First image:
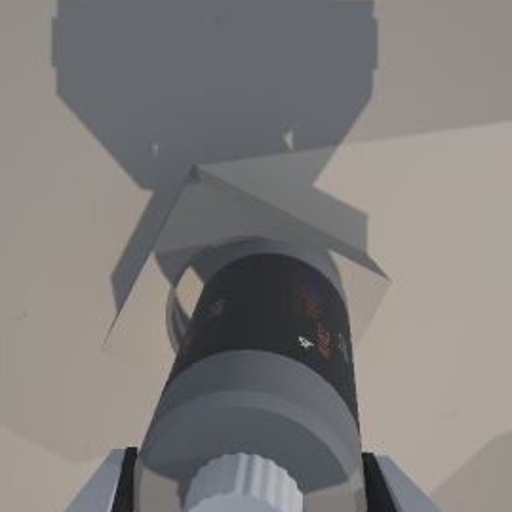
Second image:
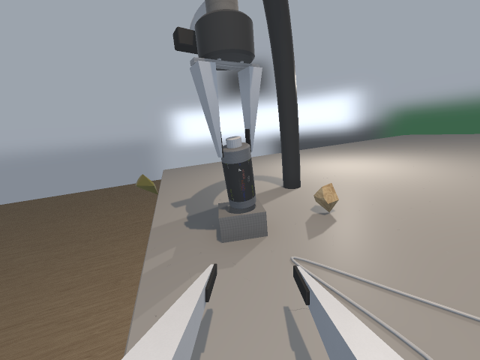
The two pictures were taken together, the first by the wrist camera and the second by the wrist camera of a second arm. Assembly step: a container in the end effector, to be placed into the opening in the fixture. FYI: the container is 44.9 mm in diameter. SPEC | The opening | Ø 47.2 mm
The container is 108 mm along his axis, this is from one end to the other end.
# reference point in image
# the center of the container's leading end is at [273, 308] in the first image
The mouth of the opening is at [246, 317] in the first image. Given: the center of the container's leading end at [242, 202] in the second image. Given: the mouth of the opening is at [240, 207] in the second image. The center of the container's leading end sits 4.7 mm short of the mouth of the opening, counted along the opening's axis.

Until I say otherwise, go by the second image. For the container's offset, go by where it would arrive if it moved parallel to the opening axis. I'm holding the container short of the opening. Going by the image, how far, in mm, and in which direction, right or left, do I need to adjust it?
4.7 mm, left
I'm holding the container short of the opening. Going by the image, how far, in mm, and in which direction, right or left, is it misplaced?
4.7 mm, right
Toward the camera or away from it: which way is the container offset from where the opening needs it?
Away
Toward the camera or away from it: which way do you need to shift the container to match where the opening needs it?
Toward
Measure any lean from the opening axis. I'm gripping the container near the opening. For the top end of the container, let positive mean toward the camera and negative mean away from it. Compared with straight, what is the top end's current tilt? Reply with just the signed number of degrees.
9
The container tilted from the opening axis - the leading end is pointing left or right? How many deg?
3° right
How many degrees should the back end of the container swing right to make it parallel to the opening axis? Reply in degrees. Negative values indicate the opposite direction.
3
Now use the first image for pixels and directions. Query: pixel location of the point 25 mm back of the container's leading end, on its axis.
[268, 344]
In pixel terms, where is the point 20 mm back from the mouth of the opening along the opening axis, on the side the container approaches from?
[249, 337]
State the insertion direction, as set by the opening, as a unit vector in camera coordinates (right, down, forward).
[0.04, -0.02, 1.00]
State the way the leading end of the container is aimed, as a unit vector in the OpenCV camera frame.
[0.16, -0.14, 0.98]
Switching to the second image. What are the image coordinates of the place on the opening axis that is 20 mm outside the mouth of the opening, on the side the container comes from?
[239, 195]
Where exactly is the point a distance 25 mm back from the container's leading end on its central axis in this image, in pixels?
[240, 189]
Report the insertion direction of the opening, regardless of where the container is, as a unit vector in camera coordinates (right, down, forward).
[0.09, 0.96, 0.25]
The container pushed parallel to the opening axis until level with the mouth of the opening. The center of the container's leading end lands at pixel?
[243, 205]
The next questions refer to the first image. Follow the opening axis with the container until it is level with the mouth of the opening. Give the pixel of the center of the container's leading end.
[272, 304]
